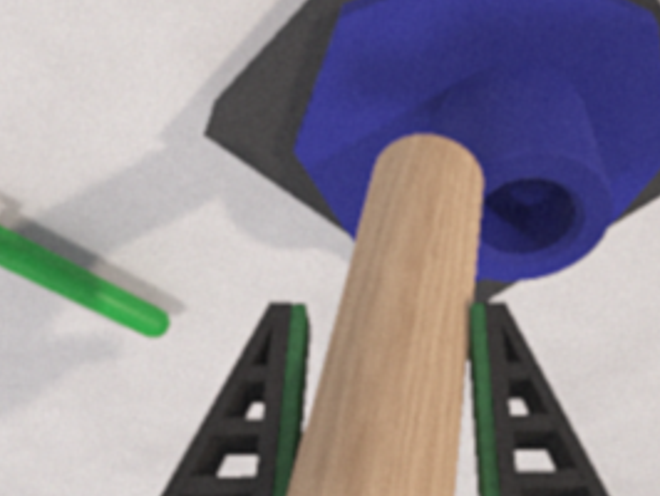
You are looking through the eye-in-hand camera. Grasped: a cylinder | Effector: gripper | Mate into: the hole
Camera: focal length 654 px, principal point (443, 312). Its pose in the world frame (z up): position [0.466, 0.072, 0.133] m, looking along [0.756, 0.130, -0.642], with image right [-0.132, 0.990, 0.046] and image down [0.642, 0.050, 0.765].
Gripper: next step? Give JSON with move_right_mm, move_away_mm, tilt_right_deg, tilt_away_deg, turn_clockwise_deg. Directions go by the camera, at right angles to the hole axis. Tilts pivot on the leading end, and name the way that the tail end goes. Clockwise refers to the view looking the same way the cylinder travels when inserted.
{"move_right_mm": 15.6, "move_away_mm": 14.7, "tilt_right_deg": 8, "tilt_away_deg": 2, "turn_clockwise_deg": 0}

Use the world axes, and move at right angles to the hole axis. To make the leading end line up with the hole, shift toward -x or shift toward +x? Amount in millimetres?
10.0 mm +x

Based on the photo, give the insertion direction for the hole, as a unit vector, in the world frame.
[0.00, 0.00, -1.00]

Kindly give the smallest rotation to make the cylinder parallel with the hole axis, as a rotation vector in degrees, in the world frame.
[-8, 0, 0]

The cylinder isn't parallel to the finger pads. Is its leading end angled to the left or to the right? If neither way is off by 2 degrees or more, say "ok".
right

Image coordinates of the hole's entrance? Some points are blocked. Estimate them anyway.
(525, 223)

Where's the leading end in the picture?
(428, 181)

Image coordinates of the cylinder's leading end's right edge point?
(482, 178)

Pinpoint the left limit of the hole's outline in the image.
(475, 230)

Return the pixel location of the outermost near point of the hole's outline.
(523, 184)

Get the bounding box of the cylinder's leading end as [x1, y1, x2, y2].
[374, 135, 482, 223]

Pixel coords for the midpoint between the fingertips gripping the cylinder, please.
(389, 314)

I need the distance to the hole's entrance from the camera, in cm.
11.9 cm

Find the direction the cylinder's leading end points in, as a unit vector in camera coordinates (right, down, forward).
[0.09, -0.75, 0.65]

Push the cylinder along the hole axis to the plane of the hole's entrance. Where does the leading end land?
(427, 170)

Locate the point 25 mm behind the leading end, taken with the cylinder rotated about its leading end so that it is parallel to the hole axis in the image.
(433, 298)

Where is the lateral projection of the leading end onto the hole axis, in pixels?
(527, 235)
